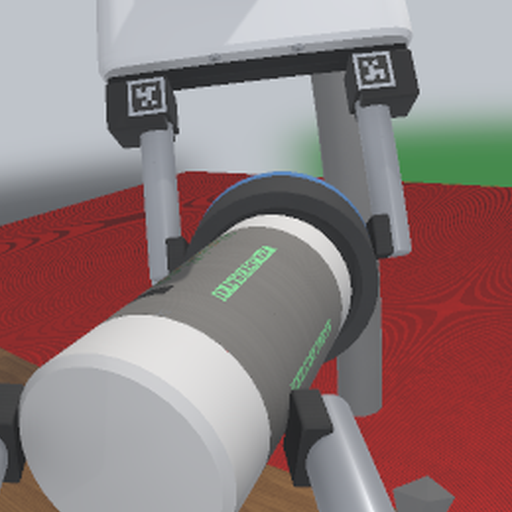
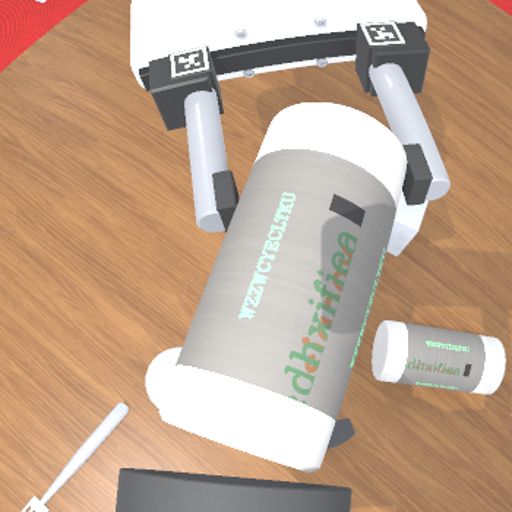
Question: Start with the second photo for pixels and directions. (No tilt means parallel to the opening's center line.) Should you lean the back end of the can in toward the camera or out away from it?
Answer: away
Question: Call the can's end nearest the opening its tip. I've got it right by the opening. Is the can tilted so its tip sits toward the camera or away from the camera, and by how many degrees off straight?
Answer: Tip away from the camera, 3°
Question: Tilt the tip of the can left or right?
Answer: Right
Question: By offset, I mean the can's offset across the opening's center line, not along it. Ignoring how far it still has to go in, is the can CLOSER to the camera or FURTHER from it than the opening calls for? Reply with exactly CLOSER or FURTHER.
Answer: CLOSER
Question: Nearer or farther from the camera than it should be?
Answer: nearer
